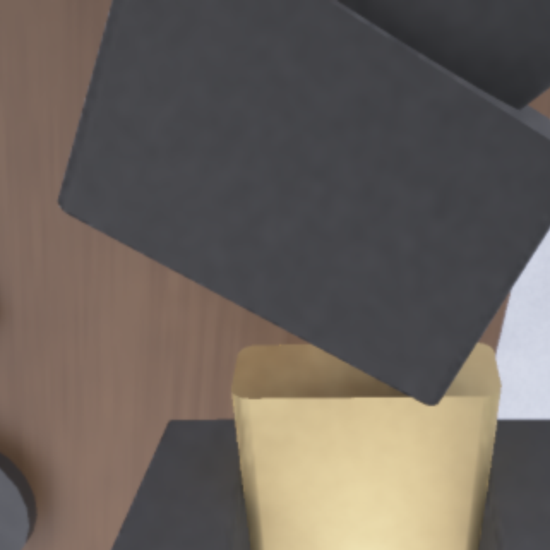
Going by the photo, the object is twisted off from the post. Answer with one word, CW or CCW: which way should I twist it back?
CCW
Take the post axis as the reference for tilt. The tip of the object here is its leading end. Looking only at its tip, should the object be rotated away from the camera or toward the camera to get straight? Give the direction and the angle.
Away from the camera, 5.3°
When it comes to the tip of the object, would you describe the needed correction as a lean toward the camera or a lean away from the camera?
Away
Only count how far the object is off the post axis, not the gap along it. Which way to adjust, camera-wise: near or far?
Far.
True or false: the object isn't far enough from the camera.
True
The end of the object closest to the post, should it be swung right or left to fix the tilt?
It should be swung right.
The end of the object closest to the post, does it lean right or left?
It leans left.
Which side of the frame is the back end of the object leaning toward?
Right
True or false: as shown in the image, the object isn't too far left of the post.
False
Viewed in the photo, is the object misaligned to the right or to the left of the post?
Left
